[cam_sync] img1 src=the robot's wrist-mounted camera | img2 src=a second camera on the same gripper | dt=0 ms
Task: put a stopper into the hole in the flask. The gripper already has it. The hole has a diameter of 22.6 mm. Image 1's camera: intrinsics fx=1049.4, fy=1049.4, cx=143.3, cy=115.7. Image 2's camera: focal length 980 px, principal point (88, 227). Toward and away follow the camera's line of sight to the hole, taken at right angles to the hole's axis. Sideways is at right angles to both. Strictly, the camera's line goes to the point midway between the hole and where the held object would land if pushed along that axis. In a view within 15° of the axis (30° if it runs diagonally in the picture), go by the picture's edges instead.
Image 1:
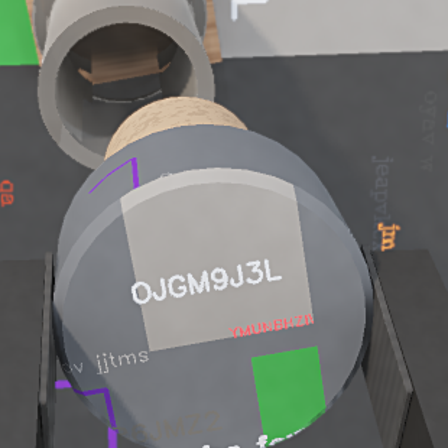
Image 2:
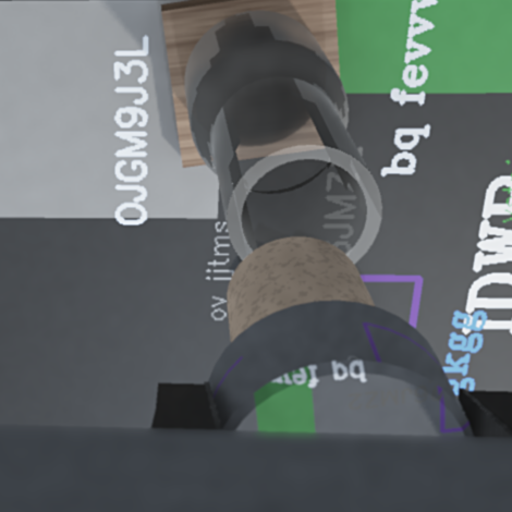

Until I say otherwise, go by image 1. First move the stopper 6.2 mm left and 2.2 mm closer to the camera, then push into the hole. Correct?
Yes. It's already straight, so go ahead.
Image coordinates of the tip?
(181, 172)
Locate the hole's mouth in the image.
(126, 92)
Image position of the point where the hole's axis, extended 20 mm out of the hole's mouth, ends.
(129, 133)
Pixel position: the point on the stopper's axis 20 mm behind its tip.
(195, 234)
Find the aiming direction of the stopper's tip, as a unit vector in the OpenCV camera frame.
[-0.04, -0.30, 0.95]
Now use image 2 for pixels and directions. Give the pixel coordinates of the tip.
(294, 296)
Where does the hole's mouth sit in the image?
(303, 216)
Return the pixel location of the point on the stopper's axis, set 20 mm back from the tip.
(315, 371)
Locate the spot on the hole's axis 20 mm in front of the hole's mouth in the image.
(322, 268)
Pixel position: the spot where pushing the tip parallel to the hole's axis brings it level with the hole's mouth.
(269, 209)
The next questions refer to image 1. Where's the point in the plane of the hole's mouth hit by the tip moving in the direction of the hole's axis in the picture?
(166, 100)
